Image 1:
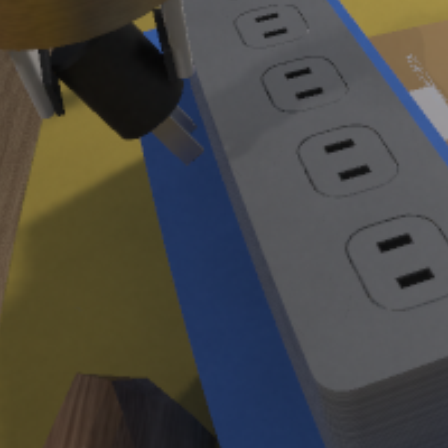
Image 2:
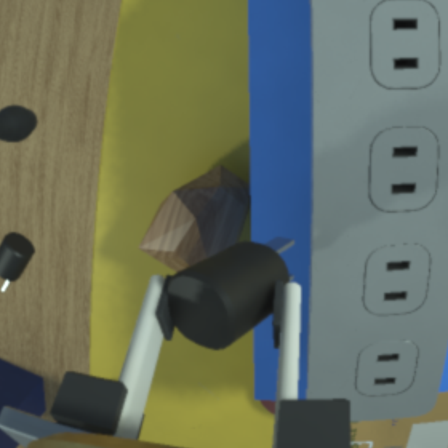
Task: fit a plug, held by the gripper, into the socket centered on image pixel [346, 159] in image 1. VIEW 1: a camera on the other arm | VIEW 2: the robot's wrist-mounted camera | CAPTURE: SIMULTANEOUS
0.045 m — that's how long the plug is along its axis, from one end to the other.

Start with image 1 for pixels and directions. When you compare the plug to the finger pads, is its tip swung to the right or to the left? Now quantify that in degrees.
27° right

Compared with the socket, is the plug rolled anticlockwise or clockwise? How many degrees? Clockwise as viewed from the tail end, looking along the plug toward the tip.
0°

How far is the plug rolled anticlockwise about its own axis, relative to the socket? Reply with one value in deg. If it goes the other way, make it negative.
0

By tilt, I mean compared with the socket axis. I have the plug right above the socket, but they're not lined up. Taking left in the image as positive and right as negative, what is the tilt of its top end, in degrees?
27°

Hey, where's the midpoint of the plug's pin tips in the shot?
[192, 145]

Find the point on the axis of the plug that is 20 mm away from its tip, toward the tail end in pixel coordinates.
[144, 98]

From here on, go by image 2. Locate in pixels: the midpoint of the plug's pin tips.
[286, 257]

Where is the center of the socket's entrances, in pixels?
[396, 281]

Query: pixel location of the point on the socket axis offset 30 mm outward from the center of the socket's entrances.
[414, 326]

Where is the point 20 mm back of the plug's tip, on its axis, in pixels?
[252, 279]

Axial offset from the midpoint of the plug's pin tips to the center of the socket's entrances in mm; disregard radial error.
7.7 mm

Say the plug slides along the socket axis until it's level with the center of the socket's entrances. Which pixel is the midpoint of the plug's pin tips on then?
[287, 247]

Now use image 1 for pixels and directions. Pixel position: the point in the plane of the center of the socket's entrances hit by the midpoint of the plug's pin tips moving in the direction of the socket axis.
[197, 167]

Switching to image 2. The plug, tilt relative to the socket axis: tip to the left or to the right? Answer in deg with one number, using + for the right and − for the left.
26

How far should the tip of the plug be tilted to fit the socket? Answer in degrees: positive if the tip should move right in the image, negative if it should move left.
-26°
